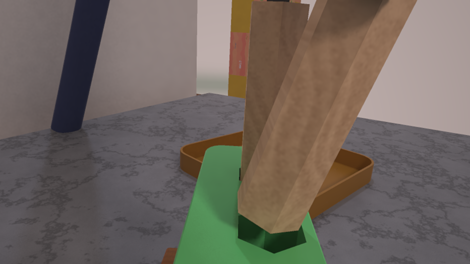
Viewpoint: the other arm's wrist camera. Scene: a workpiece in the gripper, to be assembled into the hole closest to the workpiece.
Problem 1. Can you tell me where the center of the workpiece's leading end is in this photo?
(266, 210)
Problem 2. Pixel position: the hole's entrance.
(270, 228)
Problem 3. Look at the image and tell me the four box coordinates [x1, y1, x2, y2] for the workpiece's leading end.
[237, 192, 297, 233]
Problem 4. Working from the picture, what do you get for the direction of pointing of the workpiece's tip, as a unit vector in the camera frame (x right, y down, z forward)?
[-0.33, 0.88, 0.35]
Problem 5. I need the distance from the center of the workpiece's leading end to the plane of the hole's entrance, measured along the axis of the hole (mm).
5 mm
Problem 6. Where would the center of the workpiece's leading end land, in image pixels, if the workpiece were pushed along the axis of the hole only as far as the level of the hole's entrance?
(265, 224)
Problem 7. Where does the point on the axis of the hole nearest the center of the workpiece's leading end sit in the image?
(272, 213)
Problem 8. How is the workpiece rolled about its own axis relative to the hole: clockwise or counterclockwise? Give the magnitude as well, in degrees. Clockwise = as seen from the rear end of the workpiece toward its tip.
Counterclockwise, 2 deg
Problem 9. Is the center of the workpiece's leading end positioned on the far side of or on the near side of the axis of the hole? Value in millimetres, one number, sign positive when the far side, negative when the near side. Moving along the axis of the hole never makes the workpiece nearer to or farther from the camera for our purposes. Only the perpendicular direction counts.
1
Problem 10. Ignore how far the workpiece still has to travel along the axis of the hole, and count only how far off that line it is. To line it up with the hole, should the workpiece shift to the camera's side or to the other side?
the camera's side
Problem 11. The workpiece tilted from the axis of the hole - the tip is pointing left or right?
Left
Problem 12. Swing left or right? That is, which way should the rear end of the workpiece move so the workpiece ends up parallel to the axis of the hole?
Left
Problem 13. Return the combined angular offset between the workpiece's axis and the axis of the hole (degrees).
16 deg
